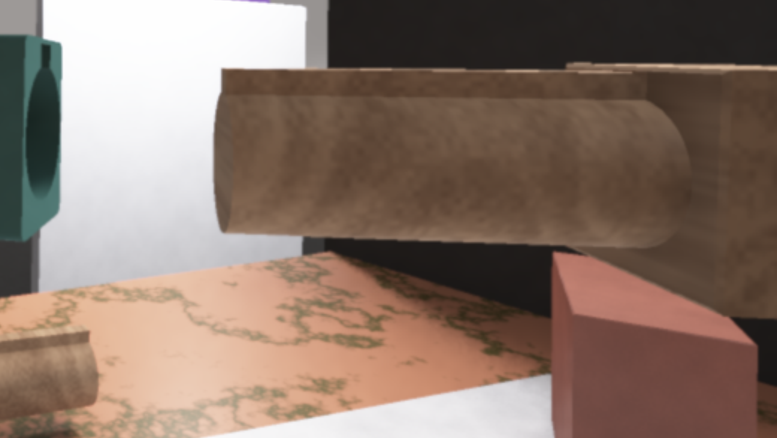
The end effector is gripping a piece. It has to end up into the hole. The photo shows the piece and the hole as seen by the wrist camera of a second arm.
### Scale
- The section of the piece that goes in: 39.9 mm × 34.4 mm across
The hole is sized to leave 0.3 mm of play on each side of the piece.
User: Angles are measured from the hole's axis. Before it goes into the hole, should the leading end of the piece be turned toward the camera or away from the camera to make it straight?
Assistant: away
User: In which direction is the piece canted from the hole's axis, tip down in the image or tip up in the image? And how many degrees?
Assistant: down, 1 deg
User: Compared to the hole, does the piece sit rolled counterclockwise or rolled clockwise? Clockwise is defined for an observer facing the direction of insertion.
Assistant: counterclockwise
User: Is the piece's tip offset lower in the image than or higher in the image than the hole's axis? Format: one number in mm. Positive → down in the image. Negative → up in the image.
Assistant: 5
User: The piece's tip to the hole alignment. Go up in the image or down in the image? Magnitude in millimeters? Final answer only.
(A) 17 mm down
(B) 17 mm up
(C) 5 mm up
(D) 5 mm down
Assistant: C
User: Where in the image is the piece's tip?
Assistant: (221,161)
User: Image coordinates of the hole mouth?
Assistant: (44,132)
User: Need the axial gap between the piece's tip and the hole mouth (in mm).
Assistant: 45 mm
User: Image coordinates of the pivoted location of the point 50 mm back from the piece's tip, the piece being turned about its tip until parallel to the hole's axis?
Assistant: (449,171)
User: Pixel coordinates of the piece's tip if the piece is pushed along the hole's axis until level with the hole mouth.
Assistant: (43,152)
